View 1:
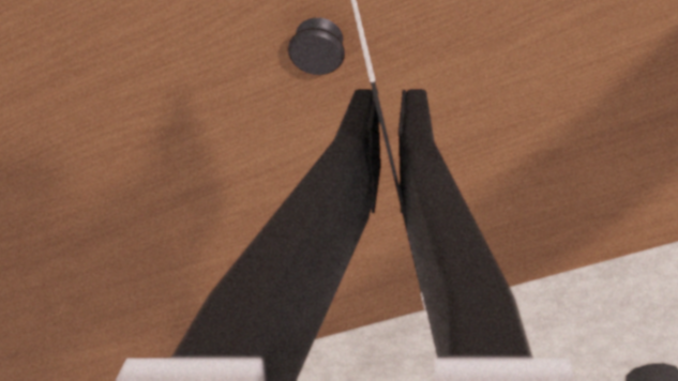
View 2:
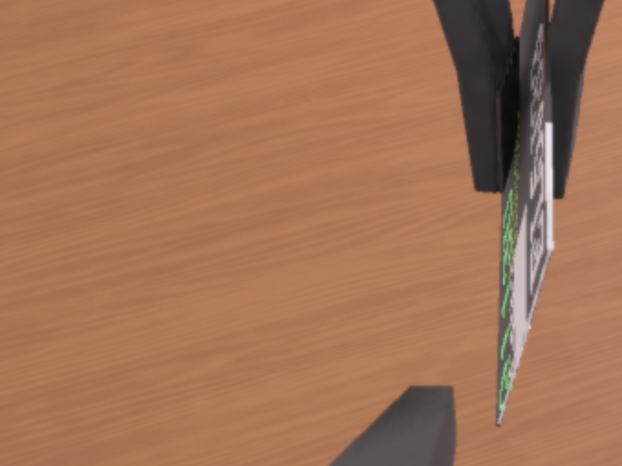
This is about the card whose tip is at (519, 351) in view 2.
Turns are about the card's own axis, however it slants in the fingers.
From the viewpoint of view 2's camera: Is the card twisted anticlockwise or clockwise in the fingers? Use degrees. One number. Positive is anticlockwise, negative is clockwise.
-11.4

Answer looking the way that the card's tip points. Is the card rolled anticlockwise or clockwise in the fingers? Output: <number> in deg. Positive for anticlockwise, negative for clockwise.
11.4

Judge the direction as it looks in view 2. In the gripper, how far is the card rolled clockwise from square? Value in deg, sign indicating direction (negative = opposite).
11.4
